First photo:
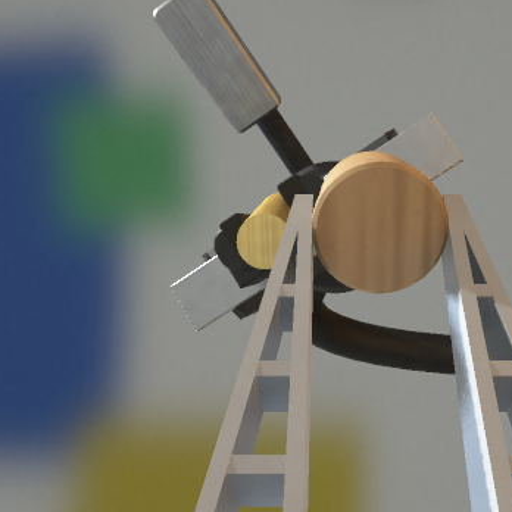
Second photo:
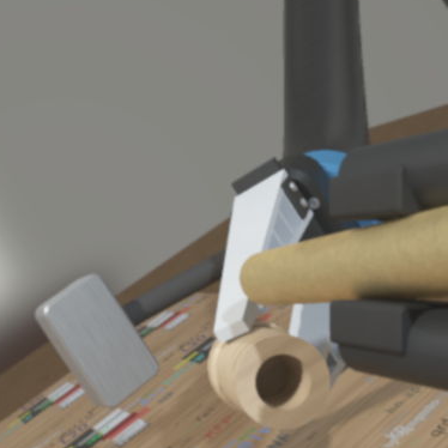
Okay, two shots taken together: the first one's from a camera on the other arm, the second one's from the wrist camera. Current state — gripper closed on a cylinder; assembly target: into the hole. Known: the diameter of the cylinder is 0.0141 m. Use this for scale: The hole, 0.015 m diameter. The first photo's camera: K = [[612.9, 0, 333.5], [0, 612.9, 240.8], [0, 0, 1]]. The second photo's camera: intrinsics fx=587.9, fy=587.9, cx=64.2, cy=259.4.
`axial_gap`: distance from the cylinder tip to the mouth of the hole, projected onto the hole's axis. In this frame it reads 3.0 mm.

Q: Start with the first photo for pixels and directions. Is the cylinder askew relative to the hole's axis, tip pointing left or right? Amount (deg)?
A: right, 1°
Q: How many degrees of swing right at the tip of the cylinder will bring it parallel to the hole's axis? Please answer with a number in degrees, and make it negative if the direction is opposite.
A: -1
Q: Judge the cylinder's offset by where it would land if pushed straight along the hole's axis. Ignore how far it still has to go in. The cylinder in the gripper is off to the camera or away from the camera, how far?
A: Away from the camera, 10.8 mm.
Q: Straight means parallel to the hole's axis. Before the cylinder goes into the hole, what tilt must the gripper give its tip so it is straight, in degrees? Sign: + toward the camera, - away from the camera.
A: -9°
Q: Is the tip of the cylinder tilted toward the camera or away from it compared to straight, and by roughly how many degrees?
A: Toward the camera, 9°
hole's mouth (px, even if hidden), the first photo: [371, 203]
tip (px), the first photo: [264, 241]
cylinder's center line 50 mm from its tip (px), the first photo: [275, 220]
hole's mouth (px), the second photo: [282, 382]
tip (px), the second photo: [264, 278]
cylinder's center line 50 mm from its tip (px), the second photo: [395, 260]
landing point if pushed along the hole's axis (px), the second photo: [260, 278]
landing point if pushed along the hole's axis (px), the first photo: [263, 245]
